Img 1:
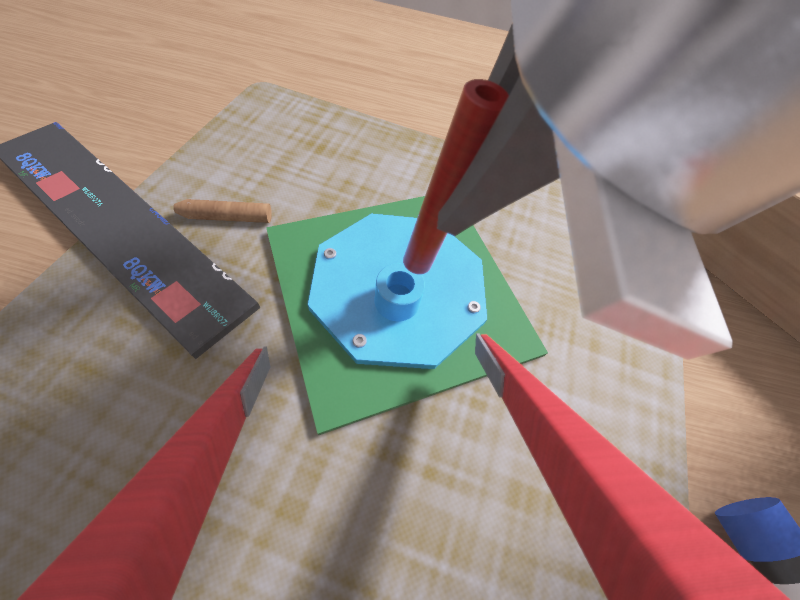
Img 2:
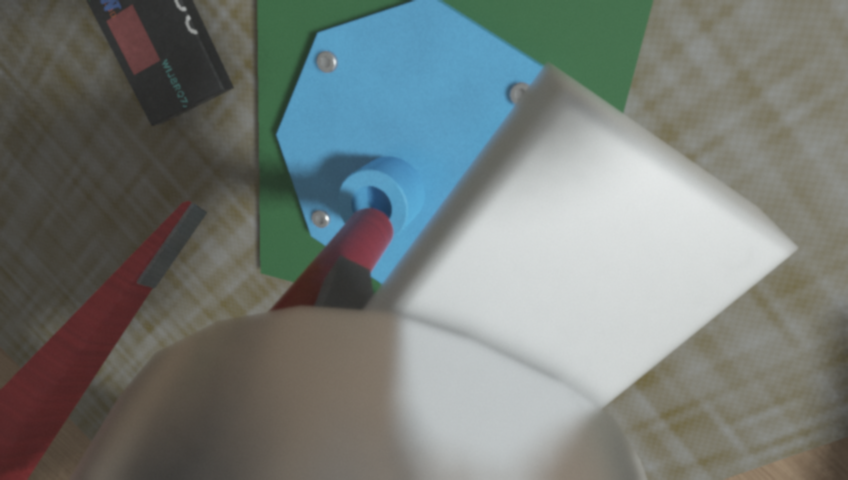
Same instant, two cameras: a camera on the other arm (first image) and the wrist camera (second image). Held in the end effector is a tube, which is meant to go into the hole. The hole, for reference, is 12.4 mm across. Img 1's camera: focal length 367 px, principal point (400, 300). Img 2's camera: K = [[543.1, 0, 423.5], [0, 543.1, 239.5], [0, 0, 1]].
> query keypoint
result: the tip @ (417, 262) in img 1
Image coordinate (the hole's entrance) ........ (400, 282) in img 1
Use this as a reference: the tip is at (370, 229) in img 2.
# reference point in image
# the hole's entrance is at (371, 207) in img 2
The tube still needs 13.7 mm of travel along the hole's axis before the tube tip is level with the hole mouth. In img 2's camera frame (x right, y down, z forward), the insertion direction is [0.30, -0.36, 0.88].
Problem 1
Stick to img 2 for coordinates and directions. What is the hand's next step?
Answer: Swing the tube's tail end 5 deg left and 3 deg toward the top of the picture, pivoting on its tip. Move the tube 6 mm left and 1 mm toward the top of the picture. Then guide it straight in.
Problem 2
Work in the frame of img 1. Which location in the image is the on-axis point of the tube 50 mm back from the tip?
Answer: (458, 163)
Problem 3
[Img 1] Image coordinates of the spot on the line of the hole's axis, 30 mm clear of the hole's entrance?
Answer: (409, 238)
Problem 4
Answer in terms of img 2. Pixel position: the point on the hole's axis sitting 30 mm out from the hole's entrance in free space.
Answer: (321, 247)
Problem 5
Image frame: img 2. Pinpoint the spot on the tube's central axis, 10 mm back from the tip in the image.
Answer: (358, 246)
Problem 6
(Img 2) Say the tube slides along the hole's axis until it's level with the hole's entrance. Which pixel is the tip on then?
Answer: (389, 212)
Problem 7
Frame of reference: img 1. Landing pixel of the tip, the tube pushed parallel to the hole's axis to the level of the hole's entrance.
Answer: (412, 280)
